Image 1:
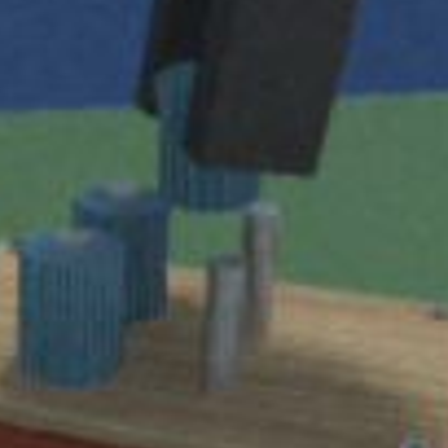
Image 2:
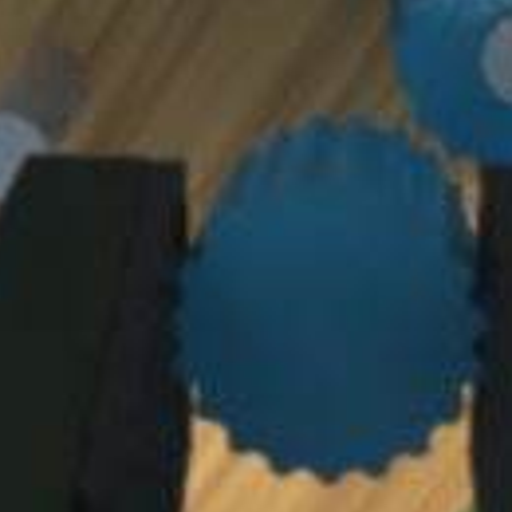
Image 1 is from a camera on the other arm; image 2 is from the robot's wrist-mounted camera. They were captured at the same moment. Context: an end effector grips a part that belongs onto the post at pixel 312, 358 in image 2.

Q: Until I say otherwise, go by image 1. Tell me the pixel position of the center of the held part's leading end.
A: [208, 193]
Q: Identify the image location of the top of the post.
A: [262, 209]
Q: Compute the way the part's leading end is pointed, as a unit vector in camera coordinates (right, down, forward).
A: [0.00, 0.96, 0.27]
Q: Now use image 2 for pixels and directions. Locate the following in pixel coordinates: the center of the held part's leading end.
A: [341, 243]
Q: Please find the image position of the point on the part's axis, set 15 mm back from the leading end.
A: [330, 303]
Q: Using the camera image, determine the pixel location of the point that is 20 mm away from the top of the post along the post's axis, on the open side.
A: [308, 483]
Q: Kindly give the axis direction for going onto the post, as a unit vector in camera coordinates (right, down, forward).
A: [0.10, -0.22, 0.97]
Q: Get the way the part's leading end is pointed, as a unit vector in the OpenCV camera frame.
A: [0.14, -0.15, 0.98]
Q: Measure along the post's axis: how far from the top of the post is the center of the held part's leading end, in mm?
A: 2.9 mm
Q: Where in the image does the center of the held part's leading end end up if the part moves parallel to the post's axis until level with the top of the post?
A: [341, 229]
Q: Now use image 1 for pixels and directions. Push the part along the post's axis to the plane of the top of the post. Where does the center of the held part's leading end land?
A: [207, 209]
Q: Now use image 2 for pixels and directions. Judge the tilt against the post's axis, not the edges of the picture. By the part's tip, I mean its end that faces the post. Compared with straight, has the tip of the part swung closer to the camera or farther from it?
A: farther
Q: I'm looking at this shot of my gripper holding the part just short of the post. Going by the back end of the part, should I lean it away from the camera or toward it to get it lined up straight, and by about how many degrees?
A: Away from the camera, 4°
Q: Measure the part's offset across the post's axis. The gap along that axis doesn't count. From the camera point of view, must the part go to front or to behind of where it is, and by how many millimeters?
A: To behind, 9.4 mm
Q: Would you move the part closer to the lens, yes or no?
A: No
